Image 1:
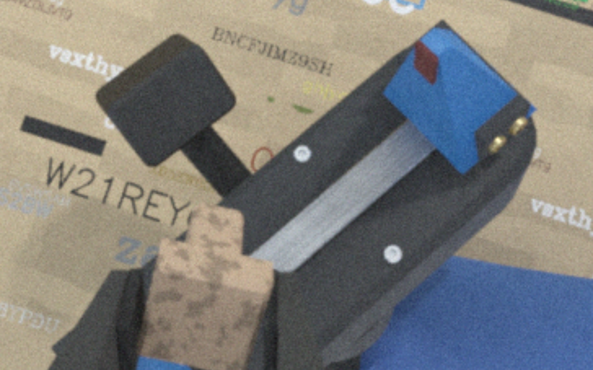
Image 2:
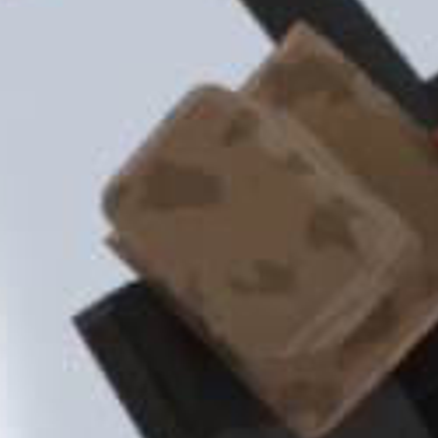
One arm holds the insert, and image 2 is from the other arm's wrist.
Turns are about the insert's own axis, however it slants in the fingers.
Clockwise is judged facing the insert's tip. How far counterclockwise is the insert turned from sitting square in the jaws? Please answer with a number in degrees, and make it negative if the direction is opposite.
+14
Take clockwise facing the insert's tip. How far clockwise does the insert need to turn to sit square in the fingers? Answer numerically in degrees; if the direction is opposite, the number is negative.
+14
